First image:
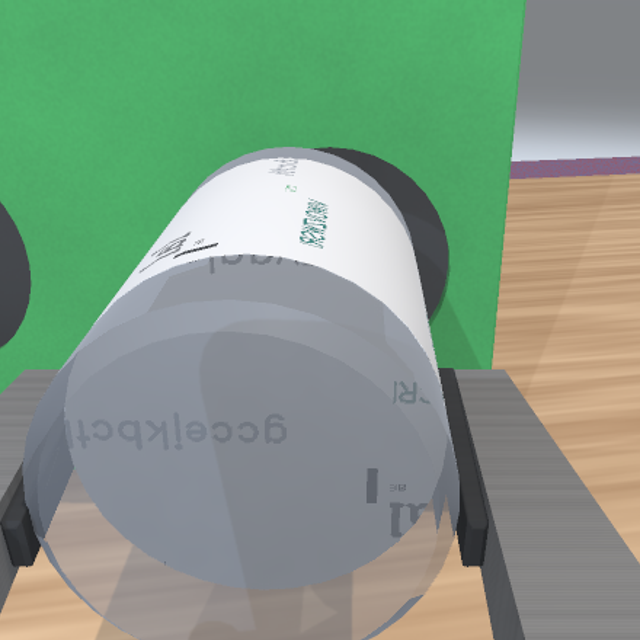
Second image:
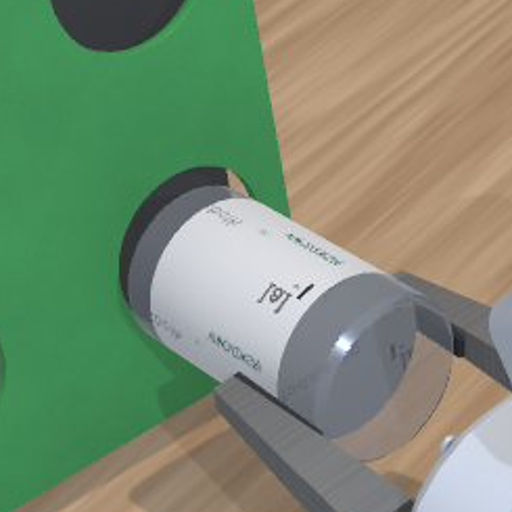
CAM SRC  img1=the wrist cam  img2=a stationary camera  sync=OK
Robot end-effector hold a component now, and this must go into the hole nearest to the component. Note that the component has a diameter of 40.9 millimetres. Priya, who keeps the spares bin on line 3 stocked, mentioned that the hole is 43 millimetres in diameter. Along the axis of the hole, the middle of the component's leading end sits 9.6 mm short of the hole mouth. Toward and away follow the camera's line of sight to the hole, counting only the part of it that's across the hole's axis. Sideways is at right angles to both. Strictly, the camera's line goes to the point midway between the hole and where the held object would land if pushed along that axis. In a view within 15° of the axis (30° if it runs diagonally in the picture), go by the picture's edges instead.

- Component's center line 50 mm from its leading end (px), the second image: [326, 344]
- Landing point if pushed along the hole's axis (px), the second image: [170, 248]
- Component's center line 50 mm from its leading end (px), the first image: [263, 405]
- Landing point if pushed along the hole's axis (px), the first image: [297, 252]
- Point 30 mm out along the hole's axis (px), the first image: [321, 331]
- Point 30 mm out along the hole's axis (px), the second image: [265, 294]

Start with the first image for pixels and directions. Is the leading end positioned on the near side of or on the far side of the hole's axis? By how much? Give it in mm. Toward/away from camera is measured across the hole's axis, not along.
Near side, 1.8 mm

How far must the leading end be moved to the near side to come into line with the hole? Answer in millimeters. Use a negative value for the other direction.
-1.8
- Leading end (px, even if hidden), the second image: [193, 262]
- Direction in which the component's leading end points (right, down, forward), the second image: [-0.67, -0.42, 0.61]
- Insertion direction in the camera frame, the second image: [-0.66, -0.42, 0.62]

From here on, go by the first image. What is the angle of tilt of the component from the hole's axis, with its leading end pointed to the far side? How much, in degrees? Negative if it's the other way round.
0

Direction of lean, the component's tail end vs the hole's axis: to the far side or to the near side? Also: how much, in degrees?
0°
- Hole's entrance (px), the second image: [191, 248]

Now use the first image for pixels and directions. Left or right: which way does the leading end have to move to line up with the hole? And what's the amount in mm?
Right, 6.4 mm
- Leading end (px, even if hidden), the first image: [293, 268]
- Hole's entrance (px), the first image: [330, 269]
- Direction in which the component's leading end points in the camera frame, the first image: [0.03, -0.45, 0.89]

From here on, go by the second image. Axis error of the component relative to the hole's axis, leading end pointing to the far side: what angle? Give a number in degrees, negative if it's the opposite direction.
-1

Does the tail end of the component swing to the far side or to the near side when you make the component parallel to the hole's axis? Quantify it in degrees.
Near side, 1°
